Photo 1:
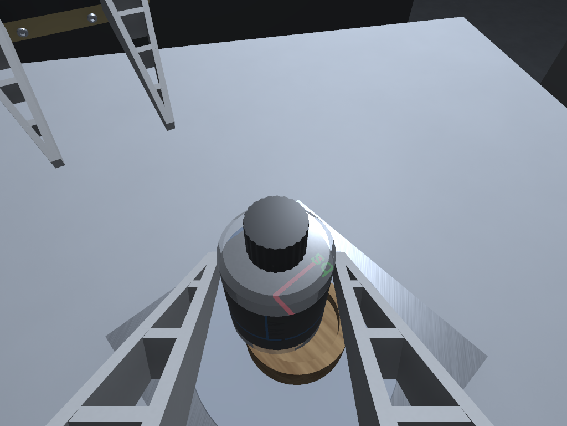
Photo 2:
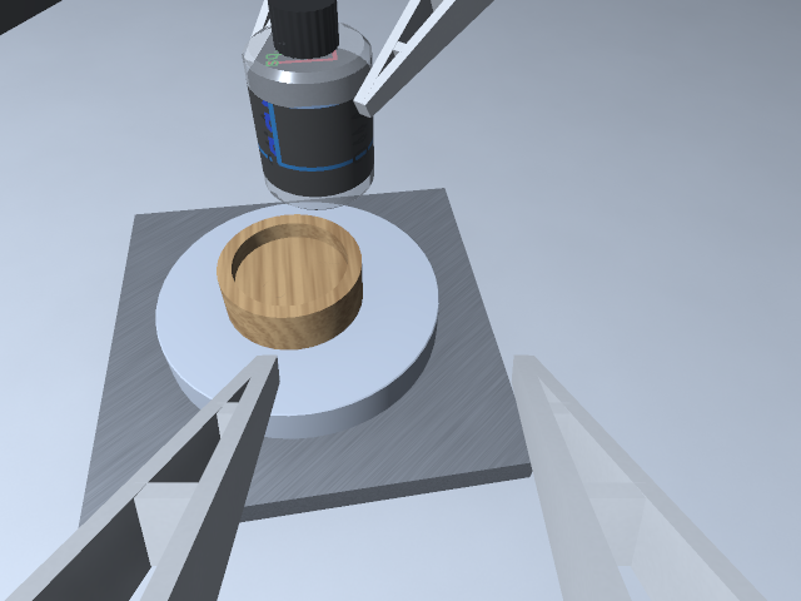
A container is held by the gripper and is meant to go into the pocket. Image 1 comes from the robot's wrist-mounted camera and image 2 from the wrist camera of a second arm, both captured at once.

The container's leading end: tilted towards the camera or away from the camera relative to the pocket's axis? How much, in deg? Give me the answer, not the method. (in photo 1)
0°
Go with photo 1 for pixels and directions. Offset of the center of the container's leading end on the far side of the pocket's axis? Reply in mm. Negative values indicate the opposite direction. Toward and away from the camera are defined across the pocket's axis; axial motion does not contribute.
-10.9
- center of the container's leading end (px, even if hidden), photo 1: (277, 309)
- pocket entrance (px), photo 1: (296, 317)
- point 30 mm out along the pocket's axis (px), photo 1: (298, 288)
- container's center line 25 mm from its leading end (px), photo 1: (276, 278)
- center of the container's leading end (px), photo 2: (320, 178)
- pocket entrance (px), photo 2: (290, 262)
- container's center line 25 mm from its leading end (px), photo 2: (313, 109)
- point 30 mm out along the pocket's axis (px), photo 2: (279, 197)
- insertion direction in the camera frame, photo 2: [-0.03, 0.66, 0.75]
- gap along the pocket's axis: 34.2 mm
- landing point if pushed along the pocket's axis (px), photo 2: (327, 254)
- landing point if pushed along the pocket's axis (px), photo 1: (278, 339)
